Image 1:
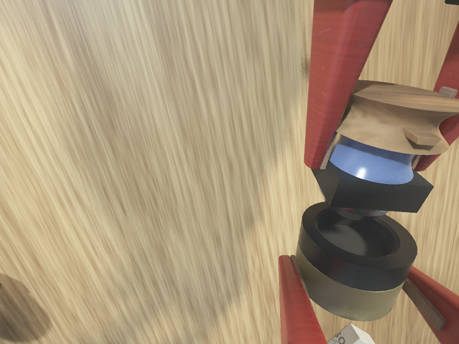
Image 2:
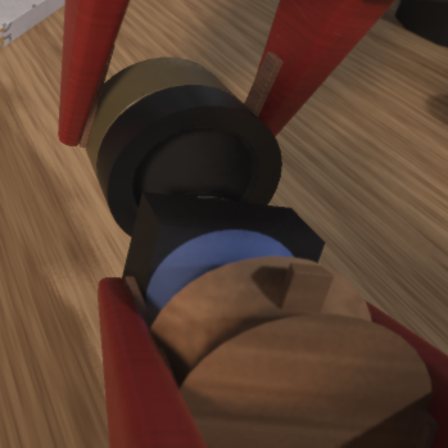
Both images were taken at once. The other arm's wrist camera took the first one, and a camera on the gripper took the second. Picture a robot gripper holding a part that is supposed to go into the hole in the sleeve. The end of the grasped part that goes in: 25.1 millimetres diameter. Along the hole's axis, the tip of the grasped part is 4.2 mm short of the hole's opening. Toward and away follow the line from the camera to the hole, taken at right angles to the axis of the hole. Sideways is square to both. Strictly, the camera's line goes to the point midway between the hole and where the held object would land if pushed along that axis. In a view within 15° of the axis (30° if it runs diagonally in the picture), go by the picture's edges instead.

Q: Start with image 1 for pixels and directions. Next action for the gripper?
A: Tilt the part's back end 6.4° left and 3.9° away from the camera, pivoting on its tip. Shift the part 4.1 mm right and 8.7 mm toward the camera. Then slide it straight in.
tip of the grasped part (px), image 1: (348, 203)
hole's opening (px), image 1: (355, 228)
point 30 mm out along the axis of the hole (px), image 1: (378, 148)
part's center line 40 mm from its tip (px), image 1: (394, 98)
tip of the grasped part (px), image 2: (185, 232)
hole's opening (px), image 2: (194, 182)
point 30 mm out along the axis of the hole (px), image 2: (271, 300)
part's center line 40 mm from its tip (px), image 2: (290, 407)
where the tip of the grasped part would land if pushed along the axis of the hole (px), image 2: (177, 219)
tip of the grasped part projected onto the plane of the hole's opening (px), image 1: (346, 212)
